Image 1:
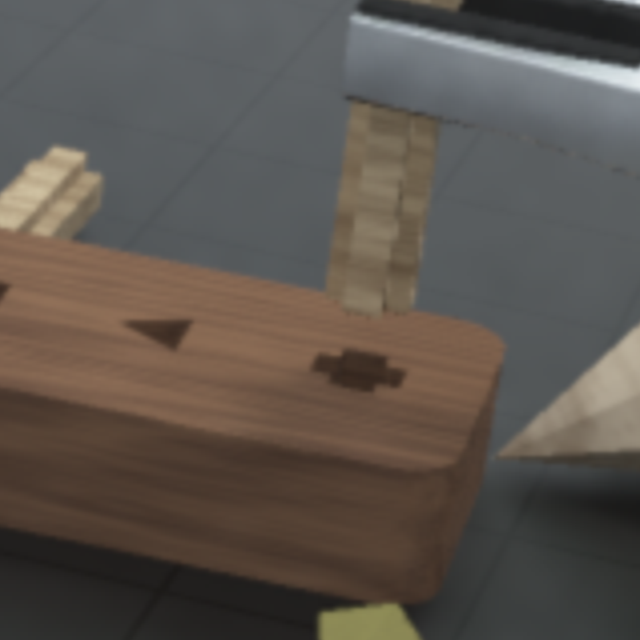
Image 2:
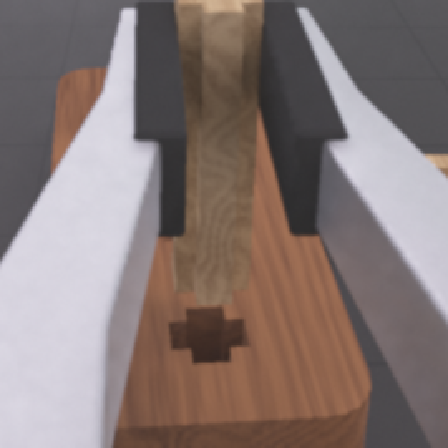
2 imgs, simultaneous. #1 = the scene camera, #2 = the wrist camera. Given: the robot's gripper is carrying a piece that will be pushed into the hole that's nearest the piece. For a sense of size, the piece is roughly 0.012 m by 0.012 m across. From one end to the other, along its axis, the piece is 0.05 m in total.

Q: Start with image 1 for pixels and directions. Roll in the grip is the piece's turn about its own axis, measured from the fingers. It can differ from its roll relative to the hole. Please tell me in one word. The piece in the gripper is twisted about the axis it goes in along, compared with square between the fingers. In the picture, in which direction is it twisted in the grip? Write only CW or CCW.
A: CCW

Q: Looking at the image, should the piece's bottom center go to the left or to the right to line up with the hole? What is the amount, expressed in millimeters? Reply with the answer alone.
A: 0 mm
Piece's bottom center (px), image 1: (369, 300)
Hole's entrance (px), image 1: (358, 370)
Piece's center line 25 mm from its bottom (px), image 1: (393, 136)
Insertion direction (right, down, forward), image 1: [-0.14, 0.91, 0.39]
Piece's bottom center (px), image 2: (209, 281)
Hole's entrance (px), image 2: (208, 334)
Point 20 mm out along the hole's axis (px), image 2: (211, 234)
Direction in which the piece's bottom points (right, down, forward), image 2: [-0.01, 0.93, 0.37]
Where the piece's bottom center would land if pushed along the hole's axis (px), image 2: (208, 334)
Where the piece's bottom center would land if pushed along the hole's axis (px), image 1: (358, 370)

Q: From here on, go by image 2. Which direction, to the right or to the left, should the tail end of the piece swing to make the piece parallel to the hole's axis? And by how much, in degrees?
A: 0°
